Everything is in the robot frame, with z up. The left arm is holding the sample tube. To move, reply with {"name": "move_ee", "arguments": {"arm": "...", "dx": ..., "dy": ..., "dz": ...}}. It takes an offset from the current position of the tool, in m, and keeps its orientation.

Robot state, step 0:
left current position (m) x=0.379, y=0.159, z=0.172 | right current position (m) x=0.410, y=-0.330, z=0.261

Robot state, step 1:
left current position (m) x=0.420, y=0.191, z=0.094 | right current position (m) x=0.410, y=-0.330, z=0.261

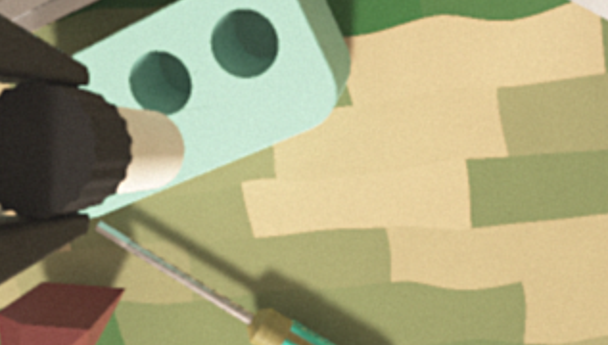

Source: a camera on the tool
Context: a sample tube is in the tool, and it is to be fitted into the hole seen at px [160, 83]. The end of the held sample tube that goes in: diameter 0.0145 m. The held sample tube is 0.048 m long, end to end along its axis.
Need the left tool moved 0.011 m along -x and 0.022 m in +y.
{"name": "move_ee", "arguments": {"arm": "left", "dx": -0.011, "dy": 0.022, "dz": 0.000}}
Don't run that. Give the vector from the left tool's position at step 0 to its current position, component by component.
x=0.041, y=0.032, z=-0.078
